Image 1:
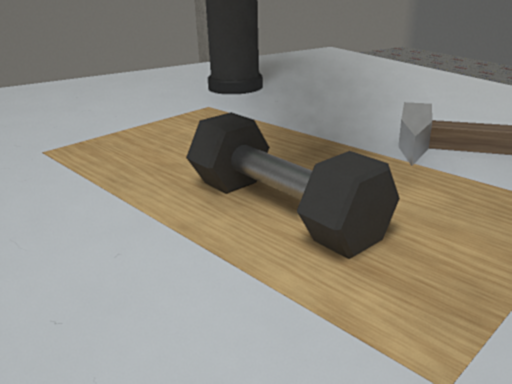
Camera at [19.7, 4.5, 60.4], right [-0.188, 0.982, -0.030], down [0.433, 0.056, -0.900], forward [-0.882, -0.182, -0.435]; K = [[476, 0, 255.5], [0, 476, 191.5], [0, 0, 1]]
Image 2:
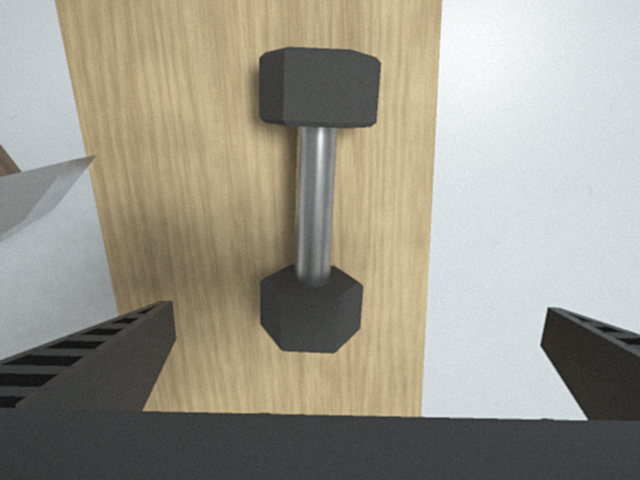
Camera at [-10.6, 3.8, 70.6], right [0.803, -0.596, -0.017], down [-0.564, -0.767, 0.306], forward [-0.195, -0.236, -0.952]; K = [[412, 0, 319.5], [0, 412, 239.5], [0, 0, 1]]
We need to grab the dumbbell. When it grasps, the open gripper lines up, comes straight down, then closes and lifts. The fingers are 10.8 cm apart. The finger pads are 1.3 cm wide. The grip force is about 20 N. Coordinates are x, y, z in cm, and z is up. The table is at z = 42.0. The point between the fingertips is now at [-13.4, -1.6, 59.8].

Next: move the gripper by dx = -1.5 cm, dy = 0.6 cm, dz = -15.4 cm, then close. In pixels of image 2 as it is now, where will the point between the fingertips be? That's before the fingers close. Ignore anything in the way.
[317, 211]

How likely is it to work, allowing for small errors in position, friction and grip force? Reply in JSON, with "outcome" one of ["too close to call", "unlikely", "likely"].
{"outcome": "too close to call"}

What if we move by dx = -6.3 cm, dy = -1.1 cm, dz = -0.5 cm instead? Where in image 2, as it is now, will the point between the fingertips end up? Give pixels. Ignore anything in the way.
[224, 434]

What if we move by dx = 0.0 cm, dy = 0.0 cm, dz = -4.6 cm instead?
[349, 266]

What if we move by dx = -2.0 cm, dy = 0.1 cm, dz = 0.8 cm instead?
[300, 372]

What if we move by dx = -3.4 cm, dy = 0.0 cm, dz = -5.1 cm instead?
[283, 305]
